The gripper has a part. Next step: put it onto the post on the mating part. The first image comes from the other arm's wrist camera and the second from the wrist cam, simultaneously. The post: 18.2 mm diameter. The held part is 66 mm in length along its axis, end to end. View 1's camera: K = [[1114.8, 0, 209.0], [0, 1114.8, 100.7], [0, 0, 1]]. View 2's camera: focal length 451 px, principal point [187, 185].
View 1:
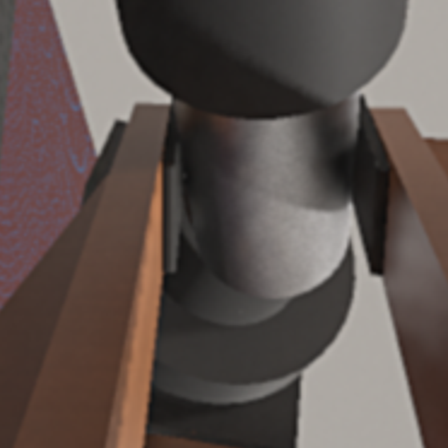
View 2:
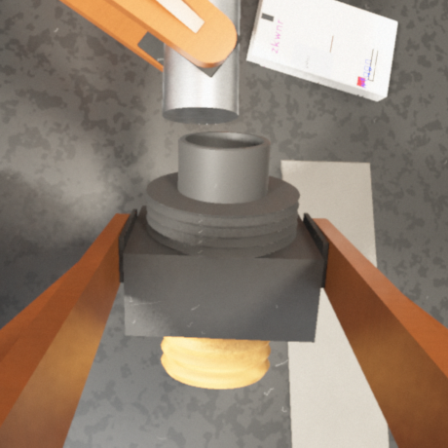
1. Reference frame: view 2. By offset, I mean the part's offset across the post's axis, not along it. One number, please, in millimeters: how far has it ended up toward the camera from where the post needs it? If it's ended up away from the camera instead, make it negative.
-3 mm

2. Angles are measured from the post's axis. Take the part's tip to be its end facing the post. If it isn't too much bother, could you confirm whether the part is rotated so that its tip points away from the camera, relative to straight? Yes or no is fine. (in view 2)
No

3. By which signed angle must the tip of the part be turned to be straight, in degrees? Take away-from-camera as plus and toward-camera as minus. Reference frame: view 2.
+22°

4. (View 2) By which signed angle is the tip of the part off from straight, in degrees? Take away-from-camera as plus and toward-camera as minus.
-22°

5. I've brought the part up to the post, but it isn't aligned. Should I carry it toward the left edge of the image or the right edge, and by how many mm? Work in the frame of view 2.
The left edge, 6 mm

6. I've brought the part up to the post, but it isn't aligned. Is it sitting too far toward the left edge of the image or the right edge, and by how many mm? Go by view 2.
The right edge, 6 mm

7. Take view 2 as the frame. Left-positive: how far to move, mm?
6 mm
